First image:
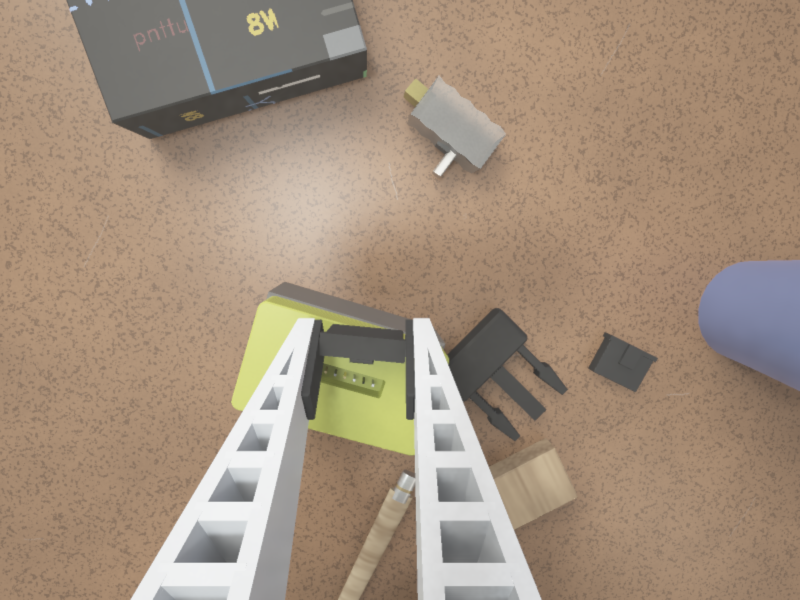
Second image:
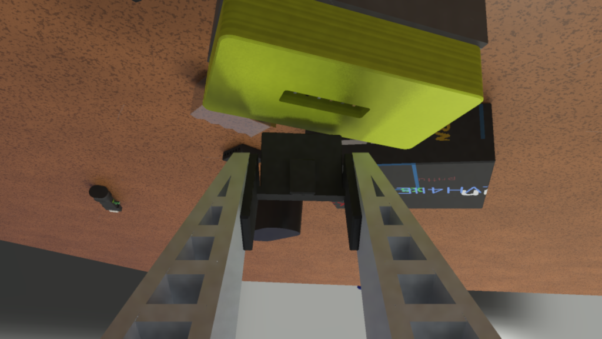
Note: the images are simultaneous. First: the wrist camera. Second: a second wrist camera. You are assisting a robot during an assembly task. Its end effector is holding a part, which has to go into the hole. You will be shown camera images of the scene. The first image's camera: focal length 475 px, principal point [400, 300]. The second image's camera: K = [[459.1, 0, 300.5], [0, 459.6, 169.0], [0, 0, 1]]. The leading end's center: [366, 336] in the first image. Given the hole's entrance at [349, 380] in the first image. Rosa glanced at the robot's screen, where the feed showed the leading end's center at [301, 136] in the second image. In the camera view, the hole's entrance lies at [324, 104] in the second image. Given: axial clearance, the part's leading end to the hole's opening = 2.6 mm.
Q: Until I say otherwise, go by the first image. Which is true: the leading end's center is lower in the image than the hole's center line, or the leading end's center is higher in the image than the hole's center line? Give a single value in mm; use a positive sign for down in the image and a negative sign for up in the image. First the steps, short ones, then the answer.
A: Leading end at [366, 336], hole at [349, 380]
Gap along the axis ≈ 2.6 mm
Pushed straight in, it lands at [366, 334]
Its miss has a component of 45.9 px up in the image
Scale that way ≈ 3.23 px/mm
Offset = 45.9 / 3.23 = 14.2 mm
So: -14.2
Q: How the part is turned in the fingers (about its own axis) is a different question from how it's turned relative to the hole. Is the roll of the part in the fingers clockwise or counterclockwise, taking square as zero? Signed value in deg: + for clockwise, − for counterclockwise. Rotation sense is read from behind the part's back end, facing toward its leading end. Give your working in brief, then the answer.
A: Across its leading end, its midline runs from [331, 332] to [402, 339]
Square in the fingers, that would run from [331, 336] to [402, 336]
So it's rolled about 6° clockwise
So: 6
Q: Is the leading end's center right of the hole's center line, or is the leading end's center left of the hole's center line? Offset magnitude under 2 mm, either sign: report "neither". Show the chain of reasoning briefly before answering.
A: Leading end at [366, 336], hole at [349, 380]
Gap along the axis ≈ 2.6 mm
Pushed straight in, it lands at [366, 334]
Its miss has a component of 18.3 px right
Scale that way ≈ 3.33 px/mm
Offset = 18.3 / 3.33 = 5.5 mm
So: right
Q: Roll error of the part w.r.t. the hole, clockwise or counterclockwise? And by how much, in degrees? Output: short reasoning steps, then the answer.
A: Across its leading end, its midline runs from [331, 332] to [402, 339]
Matched to the hole, that would run from [332, 325] to [401, 346]
So it's rolled about 12° counterclockwise
So: counterclockwise, 12°
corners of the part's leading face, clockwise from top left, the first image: [332, 323], [403, 330], [401, 348], [330, 341]
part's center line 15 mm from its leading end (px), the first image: [363, 346]
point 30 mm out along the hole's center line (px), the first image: [345, 418]
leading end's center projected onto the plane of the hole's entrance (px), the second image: [301, 128]
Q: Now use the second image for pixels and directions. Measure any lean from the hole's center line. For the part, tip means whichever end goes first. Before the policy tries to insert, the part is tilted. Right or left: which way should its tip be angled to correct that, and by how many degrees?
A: Right, 4 degrees
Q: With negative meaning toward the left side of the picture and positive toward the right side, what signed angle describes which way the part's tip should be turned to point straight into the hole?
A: +4°
